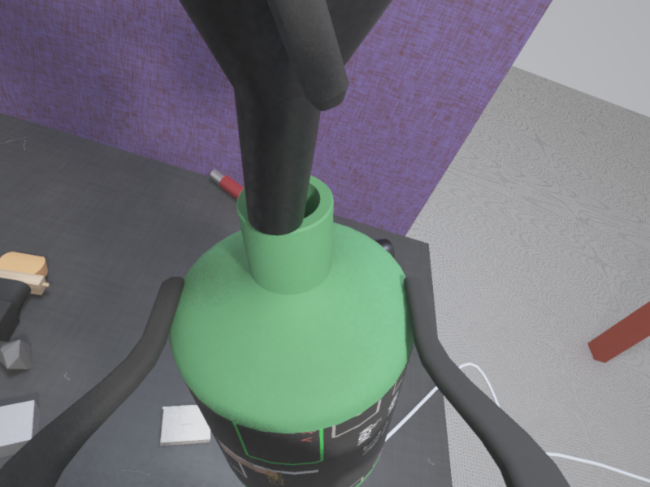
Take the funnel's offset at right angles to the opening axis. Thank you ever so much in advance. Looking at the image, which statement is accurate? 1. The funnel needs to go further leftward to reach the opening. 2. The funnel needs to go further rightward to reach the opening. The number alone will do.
2

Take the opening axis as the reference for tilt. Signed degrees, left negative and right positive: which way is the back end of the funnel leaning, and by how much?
+6°

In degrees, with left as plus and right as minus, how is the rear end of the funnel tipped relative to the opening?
-6°

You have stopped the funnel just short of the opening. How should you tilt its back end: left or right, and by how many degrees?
Left, 6°

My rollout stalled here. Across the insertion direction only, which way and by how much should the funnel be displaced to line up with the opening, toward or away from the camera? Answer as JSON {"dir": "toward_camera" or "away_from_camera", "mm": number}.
{"dir": "away_from_camera", "mm": 5.7}

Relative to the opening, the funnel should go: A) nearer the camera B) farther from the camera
B
